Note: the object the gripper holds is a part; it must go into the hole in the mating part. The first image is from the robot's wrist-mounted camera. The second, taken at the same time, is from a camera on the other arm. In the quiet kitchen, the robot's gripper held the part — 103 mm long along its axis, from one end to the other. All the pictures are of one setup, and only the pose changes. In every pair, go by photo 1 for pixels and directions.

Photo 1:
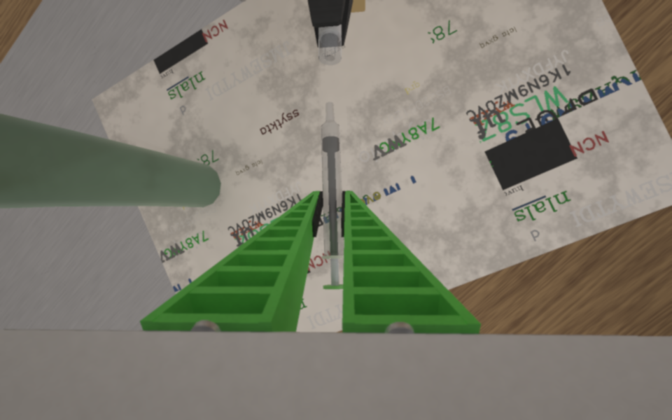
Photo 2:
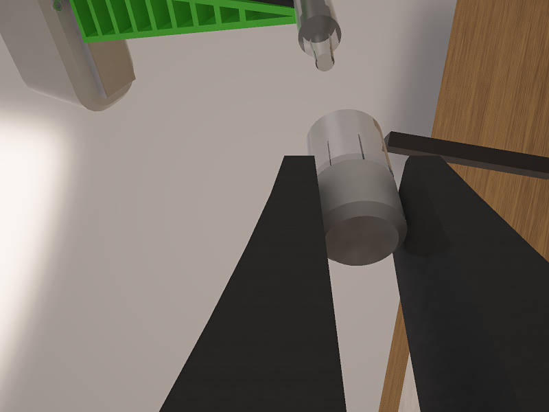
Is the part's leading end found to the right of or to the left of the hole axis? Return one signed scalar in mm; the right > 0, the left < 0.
0

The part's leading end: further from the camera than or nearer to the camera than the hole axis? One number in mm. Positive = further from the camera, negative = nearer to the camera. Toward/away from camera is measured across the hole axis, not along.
-1
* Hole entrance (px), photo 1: (330, 58)
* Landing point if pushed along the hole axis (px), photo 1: (329, 56)

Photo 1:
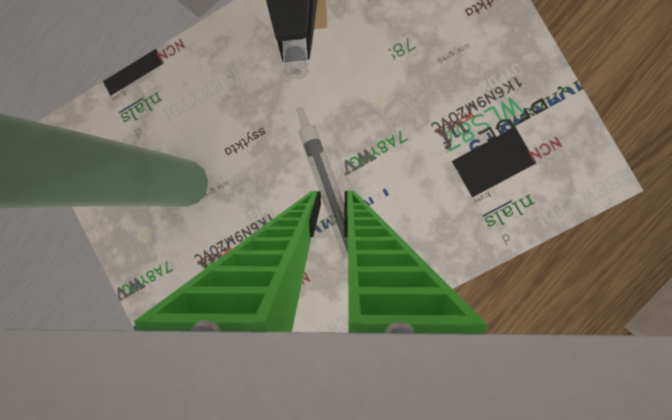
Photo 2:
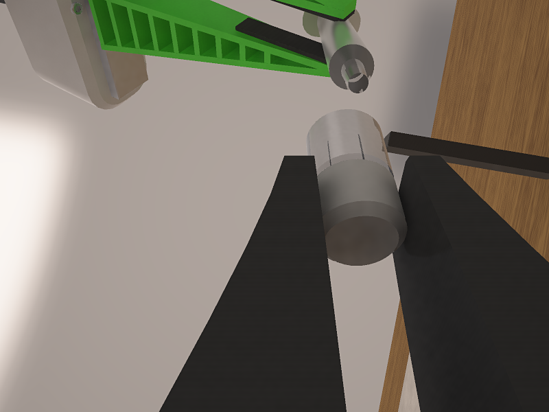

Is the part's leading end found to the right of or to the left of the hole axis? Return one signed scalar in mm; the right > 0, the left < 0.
0

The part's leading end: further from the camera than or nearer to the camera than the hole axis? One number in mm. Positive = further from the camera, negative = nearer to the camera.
5
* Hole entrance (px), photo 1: (296, 71)
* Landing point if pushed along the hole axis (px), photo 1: (297, 77)

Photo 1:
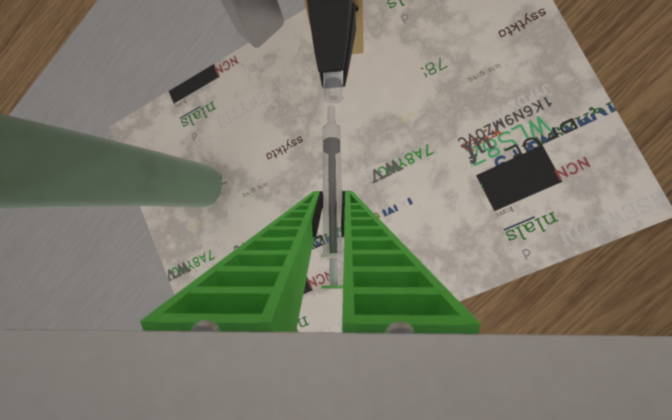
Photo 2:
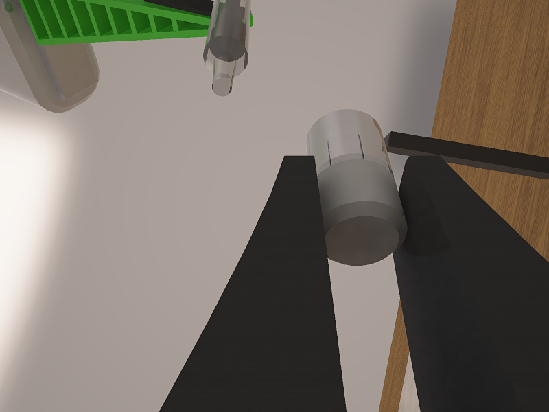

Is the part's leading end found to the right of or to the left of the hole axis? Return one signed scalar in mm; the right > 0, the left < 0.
-1

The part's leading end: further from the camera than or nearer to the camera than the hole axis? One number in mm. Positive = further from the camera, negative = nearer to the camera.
-24
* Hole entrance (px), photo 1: (333, 98)
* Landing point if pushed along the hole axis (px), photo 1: (331, 74)
